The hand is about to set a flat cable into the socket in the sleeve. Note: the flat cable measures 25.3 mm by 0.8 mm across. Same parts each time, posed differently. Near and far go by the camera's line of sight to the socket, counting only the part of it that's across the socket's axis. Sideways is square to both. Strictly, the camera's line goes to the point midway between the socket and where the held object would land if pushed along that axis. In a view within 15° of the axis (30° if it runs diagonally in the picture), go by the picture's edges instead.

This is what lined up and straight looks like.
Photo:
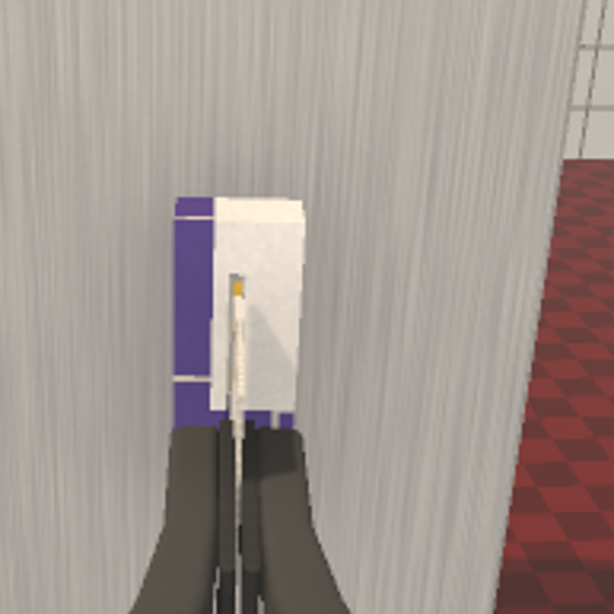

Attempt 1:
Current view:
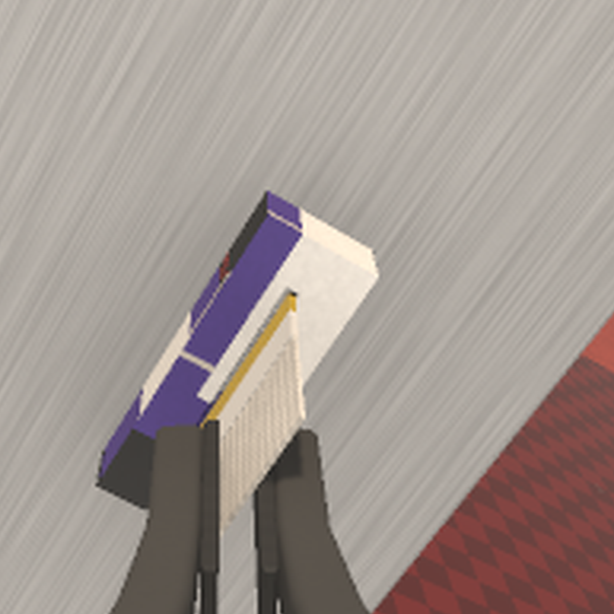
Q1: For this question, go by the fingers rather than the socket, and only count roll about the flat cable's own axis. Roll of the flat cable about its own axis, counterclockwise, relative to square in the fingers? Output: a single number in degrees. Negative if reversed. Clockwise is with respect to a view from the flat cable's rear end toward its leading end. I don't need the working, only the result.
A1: -29
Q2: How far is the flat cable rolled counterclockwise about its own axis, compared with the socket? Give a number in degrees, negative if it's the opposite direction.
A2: 0
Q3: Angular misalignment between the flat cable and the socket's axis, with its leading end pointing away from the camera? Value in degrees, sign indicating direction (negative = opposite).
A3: 0

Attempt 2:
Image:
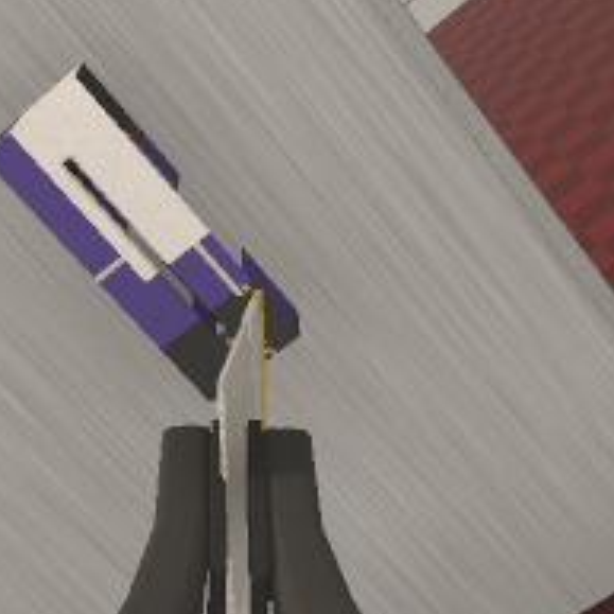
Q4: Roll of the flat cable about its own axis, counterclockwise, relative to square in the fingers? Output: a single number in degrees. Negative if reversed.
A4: +4
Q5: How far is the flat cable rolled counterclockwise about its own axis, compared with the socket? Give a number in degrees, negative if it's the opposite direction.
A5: -37
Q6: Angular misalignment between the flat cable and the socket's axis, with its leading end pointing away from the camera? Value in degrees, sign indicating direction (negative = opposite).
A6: +3

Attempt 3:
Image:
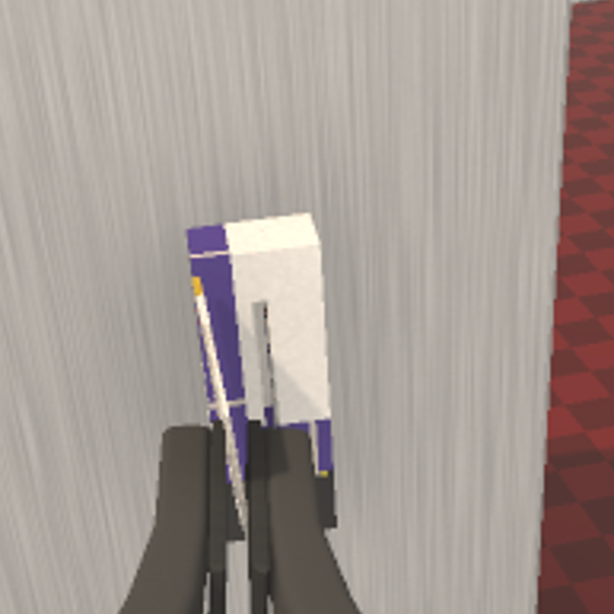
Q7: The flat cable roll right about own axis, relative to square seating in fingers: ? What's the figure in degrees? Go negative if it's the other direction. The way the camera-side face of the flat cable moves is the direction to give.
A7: -11
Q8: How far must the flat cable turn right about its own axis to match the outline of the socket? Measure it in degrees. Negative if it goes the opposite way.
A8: +4

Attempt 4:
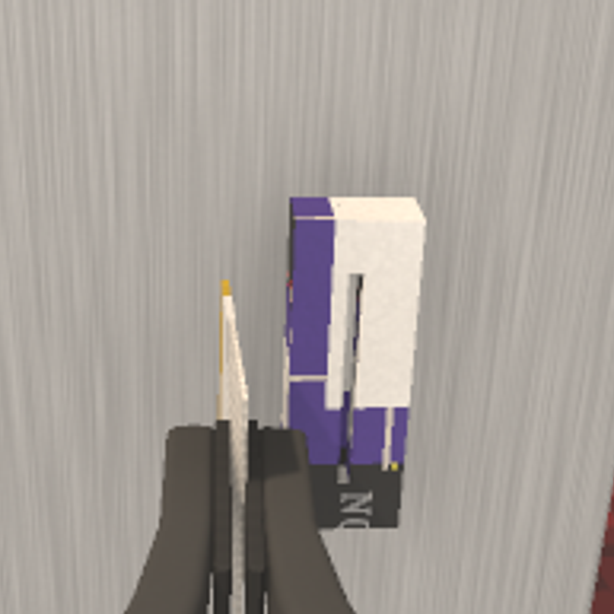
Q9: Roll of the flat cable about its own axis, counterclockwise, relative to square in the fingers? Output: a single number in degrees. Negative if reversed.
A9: 0
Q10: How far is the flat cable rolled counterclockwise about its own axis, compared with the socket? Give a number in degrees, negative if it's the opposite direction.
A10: 0
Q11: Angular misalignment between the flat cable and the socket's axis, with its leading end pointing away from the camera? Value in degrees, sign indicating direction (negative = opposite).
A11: -1

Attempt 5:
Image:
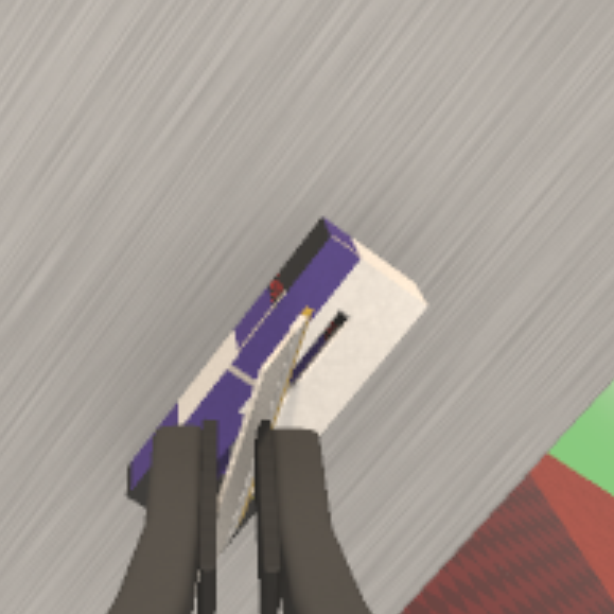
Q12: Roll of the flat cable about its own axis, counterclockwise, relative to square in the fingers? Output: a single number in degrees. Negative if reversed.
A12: -16
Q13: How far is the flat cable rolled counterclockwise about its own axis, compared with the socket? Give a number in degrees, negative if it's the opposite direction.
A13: +20
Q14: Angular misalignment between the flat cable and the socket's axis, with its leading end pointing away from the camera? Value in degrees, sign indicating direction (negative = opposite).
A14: +12

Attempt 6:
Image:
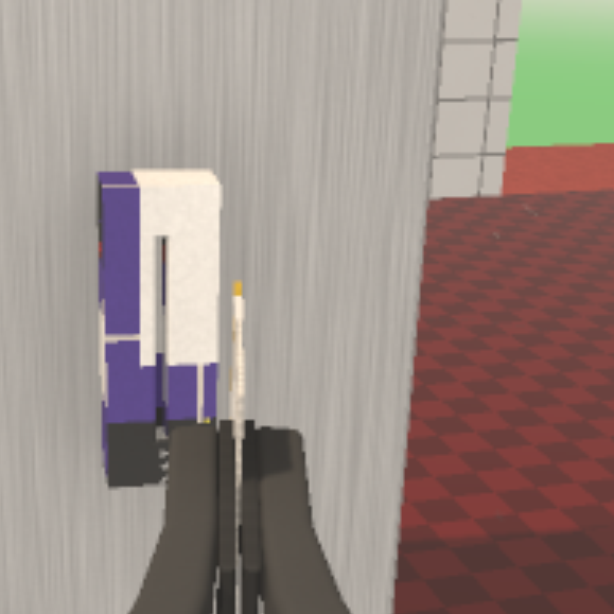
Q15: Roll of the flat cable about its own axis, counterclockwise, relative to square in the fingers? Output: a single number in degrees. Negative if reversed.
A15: 0
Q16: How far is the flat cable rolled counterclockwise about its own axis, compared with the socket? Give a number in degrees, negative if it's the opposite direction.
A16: 0
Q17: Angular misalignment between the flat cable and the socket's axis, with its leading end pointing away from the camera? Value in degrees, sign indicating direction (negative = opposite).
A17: 0

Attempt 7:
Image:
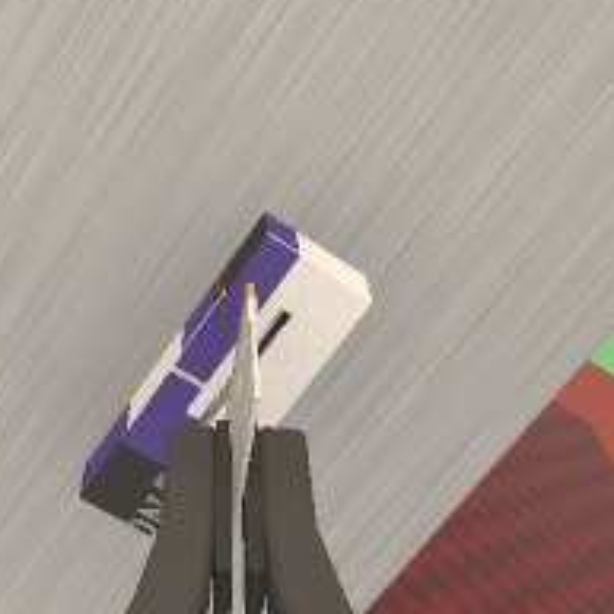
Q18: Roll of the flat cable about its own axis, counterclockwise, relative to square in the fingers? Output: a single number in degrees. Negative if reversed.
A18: -7
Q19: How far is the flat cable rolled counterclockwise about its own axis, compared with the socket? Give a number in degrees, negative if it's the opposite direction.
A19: +25
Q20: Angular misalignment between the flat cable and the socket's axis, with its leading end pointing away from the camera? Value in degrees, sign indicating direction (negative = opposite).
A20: 0
